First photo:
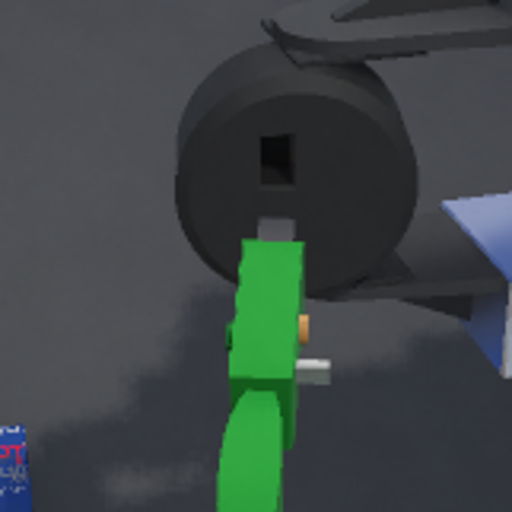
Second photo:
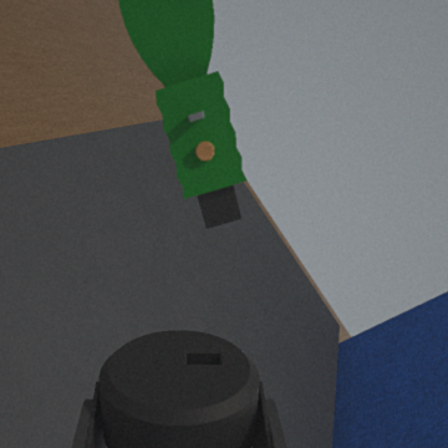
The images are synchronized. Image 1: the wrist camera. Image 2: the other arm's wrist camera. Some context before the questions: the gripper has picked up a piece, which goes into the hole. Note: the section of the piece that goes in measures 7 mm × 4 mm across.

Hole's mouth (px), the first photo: (277, 162)
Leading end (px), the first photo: (277, 239)
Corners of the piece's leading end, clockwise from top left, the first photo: (259, 216), (295, 217), (295, 262), (260, 261)
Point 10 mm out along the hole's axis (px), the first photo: (281, 193)
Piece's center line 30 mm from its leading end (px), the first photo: (258, 445)
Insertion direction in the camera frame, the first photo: [-0.02, -0.52, 0.85]
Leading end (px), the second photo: (223, 222)
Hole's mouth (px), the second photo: (203, 357)
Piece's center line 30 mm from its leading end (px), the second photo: (180, 57)
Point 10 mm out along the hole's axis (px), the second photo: (204, 316)
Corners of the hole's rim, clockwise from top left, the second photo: (186, 352), (219, 352), (221, 363), (186, 363)
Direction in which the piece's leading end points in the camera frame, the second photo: [0.28, 0.91, 0.32]
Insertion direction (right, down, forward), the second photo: [0.00, 0.90, 0.44]
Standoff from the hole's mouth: 29.9 mm
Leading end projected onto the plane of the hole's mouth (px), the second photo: (218, 353)
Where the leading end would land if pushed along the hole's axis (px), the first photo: (265, 140)
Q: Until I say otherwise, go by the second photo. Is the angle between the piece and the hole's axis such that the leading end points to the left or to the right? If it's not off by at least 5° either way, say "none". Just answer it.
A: Right
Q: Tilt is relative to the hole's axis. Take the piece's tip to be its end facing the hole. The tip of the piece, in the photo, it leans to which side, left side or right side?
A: right
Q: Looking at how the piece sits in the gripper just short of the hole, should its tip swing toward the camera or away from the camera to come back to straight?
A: Its tip should swing 6° away from the camera.
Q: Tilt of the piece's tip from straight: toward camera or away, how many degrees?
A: Toward, 6°
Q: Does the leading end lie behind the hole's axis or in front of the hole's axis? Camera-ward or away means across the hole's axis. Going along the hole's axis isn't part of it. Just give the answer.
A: Behind
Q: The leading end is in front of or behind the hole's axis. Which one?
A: Behind
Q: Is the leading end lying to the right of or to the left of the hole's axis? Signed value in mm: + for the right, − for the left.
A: 3.1
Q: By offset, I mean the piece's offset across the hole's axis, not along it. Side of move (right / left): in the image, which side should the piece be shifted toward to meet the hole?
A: Left
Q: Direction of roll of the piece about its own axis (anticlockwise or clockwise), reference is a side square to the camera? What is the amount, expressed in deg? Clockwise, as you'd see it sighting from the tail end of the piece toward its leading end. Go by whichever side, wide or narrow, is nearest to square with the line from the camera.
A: Anticlockwise, 1°
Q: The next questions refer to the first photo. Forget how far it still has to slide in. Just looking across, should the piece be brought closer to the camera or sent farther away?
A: farther away
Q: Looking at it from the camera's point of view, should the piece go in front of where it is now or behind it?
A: behind
